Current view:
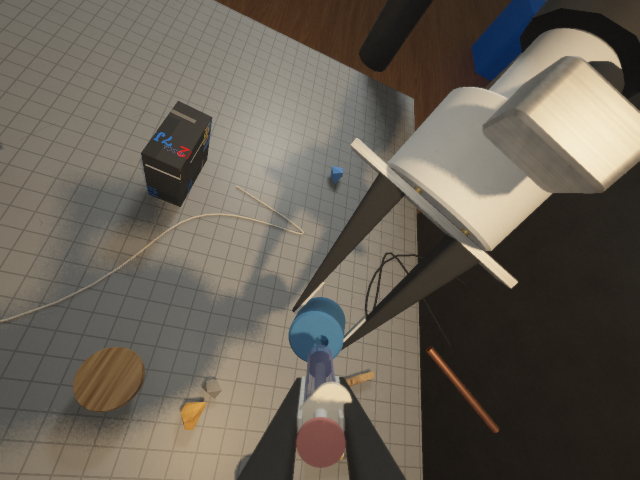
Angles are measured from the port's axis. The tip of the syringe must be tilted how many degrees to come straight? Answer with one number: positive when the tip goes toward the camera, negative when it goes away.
+5.9°

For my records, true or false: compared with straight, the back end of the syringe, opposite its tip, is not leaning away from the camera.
True

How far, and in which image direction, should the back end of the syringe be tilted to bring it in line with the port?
5.8° to the left

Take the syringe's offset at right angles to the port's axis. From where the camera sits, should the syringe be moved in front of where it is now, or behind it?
behind
